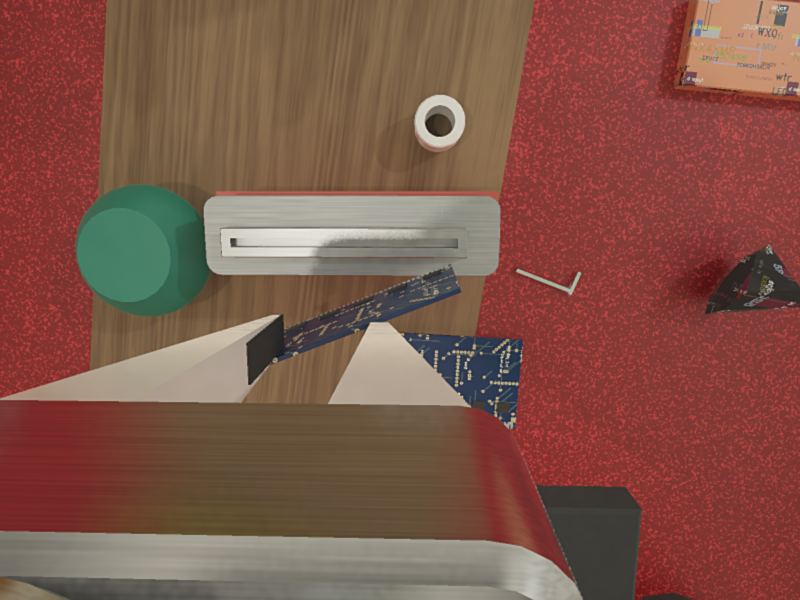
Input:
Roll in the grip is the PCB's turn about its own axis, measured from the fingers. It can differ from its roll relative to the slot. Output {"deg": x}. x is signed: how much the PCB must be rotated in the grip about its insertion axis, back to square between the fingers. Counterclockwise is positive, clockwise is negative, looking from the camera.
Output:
{"deg": -22}
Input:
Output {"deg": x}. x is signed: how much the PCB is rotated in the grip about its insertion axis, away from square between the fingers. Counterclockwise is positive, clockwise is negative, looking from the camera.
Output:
{"deg": 22}
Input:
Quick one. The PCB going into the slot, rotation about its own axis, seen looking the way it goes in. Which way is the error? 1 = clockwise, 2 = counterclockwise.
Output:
2
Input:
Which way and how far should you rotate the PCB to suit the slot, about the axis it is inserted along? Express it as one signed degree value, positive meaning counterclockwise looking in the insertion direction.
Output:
-22°
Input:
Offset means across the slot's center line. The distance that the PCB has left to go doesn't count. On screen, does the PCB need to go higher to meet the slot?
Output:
Yes
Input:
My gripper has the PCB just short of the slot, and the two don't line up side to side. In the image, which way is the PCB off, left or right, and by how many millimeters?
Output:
Right, 1.8 mm
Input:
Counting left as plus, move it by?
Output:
1.8 mm
